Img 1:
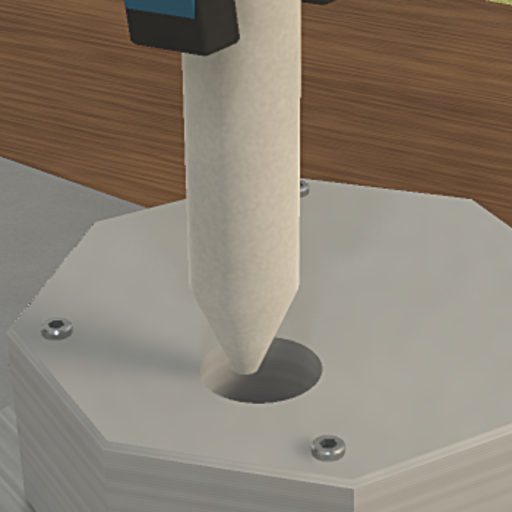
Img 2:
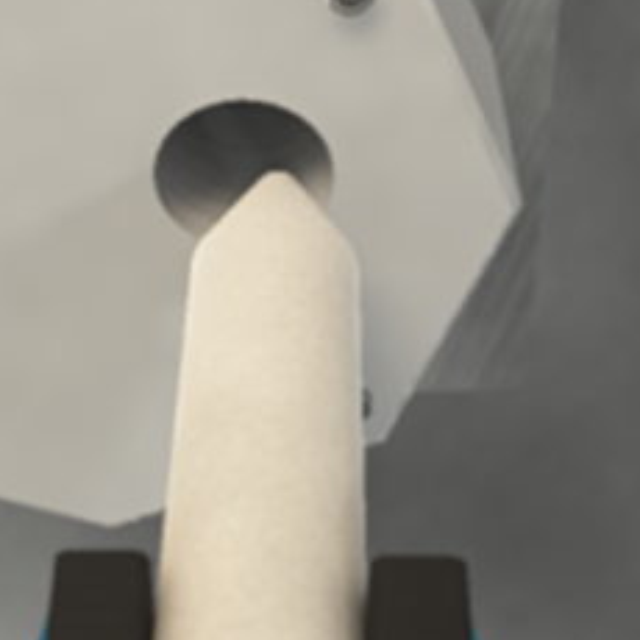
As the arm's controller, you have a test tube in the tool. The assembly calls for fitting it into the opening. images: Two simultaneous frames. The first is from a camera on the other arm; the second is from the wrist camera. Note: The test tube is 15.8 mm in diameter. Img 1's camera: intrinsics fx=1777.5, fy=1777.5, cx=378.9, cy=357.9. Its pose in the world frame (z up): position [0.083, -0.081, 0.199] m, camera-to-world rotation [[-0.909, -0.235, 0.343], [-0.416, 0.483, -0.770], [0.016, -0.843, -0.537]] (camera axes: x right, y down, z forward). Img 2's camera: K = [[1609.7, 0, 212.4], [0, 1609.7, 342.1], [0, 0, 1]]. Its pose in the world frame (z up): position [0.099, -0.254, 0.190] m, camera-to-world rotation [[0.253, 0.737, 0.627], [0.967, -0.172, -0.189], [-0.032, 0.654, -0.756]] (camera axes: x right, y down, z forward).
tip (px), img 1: (245, 367)
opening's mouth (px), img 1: (260, 369)
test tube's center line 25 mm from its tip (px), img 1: (243, 216)
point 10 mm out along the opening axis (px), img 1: (259, 311)
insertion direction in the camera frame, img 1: [-0.02, 0.84, 0.54]
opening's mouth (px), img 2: (243, 176)
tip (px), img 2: (278, 187)
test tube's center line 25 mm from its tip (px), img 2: (271, 350)
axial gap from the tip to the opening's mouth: 2.1 mm
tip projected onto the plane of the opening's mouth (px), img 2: (278, 176)
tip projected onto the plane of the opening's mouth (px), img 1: (245, 379)

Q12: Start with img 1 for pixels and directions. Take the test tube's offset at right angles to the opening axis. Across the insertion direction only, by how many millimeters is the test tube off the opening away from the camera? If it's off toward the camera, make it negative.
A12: -2.7 mm

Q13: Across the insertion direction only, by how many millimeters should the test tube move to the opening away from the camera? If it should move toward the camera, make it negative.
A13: +2.7 mm

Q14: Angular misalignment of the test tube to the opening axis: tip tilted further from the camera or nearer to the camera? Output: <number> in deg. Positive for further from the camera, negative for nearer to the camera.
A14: -1.0

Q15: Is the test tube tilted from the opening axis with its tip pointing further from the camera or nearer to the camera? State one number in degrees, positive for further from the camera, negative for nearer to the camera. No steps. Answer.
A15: -1.0

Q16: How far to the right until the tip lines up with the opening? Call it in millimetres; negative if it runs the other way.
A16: 2.3

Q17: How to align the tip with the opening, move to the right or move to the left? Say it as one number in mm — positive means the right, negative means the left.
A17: 2.3

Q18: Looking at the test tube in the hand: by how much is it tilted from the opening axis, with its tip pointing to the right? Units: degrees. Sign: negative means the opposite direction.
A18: -0.8

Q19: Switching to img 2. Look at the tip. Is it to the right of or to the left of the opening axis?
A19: right
